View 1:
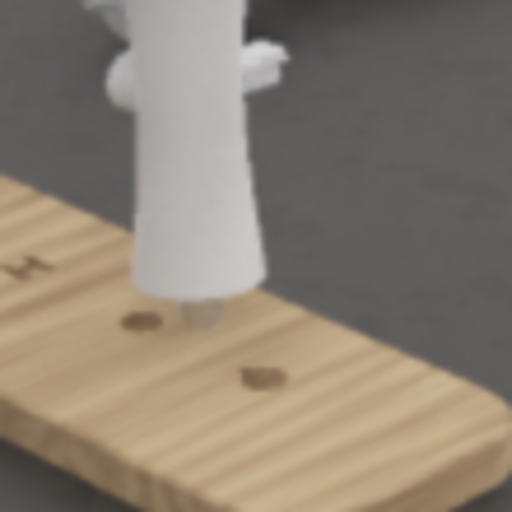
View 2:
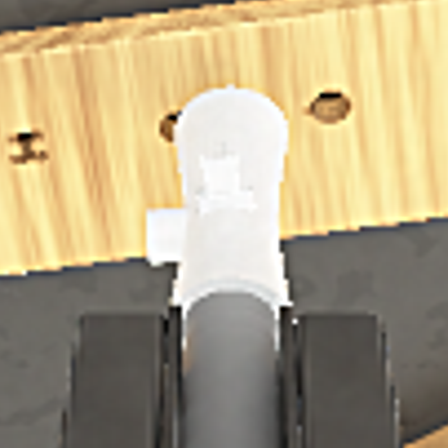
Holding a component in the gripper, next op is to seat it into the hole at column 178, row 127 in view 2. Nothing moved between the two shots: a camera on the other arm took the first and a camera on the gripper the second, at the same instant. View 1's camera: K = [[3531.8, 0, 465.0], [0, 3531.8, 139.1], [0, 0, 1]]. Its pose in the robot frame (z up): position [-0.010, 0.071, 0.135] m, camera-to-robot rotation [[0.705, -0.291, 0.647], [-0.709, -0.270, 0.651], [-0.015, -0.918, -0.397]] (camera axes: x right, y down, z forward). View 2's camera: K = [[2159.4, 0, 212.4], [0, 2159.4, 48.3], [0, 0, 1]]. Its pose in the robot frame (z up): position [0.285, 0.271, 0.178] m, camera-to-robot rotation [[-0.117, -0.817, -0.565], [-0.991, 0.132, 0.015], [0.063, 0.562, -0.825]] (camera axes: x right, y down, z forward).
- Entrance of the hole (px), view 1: (141, 321)
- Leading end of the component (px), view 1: (201, 326)
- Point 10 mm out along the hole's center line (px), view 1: (135, 212)
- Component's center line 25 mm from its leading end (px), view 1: (186, 38)
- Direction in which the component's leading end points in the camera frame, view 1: [0.02, 0.95, 0.32]
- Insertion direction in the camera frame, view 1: [0.02, 0.92, 0.40]
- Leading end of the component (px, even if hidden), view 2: (231, 109)
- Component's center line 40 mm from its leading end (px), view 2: (230, 373)
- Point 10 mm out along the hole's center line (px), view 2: (183, 189)
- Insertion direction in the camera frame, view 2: [-0.06, -0.56, 0.82]
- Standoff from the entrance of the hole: 0.7 mm
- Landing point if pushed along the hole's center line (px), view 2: (230, 105)
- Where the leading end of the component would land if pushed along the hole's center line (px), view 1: (201, 334)

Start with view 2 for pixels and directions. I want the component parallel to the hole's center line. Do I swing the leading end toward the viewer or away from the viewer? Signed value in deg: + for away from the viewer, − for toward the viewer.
-3

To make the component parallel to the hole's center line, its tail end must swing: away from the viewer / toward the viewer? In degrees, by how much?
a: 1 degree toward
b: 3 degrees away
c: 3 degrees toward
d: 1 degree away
b

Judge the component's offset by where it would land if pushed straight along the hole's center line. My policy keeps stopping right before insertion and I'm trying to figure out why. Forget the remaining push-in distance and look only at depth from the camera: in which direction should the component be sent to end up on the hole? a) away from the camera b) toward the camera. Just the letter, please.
a

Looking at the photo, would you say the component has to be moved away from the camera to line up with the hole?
Yes

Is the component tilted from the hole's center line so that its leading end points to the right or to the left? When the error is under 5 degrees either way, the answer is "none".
none

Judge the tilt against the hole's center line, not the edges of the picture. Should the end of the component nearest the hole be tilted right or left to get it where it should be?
left

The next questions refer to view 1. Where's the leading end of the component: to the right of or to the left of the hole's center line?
Right

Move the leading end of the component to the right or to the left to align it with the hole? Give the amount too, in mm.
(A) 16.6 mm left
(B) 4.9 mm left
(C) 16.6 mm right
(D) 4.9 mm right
B
